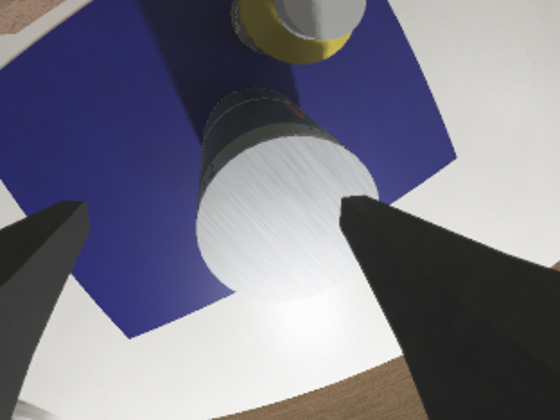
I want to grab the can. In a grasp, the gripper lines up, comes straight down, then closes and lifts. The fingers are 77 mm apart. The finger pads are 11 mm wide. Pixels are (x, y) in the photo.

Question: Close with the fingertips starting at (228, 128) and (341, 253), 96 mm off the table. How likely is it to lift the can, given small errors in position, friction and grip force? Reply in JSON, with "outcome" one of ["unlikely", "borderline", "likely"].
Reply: {"outcome": "likely"}
